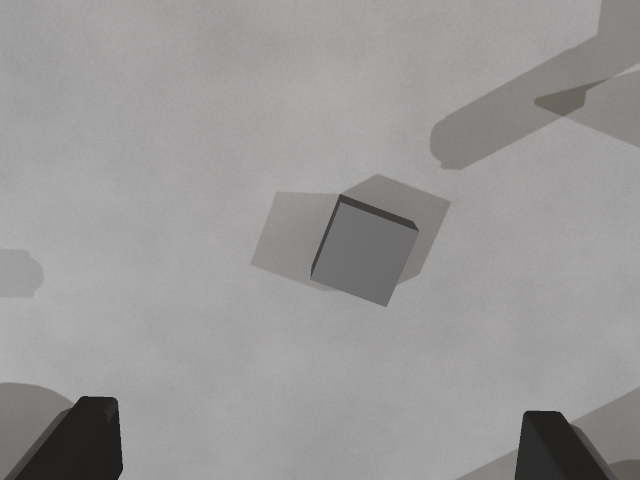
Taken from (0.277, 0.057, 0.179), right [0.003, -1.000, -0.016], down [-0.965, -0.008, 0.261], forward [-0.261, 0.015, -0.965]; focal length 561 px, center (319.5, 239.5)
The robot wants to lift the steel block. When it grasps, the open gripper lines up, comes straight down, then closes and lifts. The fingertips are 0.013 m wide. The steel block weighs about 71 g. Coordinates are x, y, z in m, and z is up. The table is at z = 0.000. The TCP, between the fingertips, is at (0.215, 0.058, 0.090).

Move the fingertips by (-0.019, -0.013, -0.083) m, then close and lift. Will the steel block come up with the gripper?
No.

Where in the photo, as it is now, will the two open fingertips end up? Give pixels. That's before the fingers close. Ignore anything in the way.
(253, 337) and (470, 343)

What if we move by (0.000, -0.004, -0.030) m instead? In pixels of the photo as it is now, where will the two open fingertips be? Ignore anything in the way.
(184, 359) and (493, 368)
